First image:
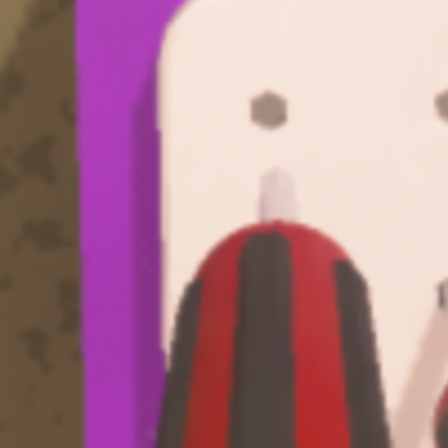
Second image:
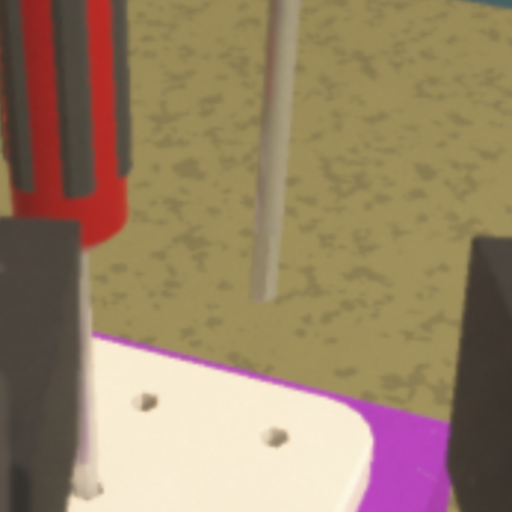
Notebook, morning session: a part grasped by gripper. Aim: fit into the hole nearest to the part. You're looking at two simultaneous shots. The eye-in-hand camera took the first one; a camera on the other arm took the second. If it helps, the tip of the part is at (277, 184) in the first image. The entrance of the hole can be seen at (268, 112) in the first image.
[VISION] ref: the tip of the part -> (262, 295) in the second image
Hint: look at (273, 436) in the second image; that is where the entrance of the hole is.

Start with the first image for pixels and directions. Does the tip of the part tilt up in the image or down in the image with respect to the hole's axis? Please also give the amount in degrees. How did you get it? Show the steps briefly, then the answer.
Tip at (277, 184)
50 mm back along its center line: (277, 319)
If it were straight, that would be at (303, 336)
The difference has a component of 16.8 px up in the image
At about 13.63 px/mm, that's 16.8 / 13.63 = 1.2 mm
Its tail end leans asin(1.2 / 50) = 1° that way, so its tip points down in the image
=> down, 1°
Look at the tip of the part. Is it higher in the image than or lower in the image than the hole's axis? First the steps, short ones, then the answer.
Tip at (277, 184), hole at (268, 112)
Gap along the axis ≈ 23.1 mm
Pushed straight in, it lands at (268, 134)
Its miss has a component of 21.6 px down in the image
Scale that way ≈ 9.9 px/mm
Offset = 21.6 / 9.9 = 2.2 mm
=> lower
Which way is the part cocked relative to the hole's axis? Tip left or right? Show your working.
Tip at (277, 184)
50 mm back along its center line: (277, 319)
If it were straight, that would be at (303, 336)
The difference has a component of 26.2 px left
At about 13.87 px/mm, that's 26.2 / 13.87 = 1.9 mm
Its tail end leans asin(1.9 / 50) = 2° that way, so its tip points right
=> right
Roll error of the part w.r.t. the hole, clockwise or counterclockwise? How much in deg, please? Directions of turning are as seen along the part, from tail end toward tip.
Can't tell exactly from this view: somewhere between 15° clockwise and 15° counterclockwise. A closer look or another angle would help.
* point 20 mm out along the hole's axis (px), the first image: (276, 154)
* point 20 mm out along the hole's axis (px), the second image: (278, 319)
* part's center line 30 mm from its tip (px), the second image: (278, 84)
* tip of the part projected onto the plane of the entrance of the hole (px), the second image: (258, 431)
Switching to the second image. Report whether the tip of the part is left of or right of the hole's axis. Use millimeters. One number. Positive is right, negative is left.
-2.1
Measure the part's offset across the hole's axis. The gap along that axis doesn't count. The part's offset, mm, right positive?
-2.1 mm
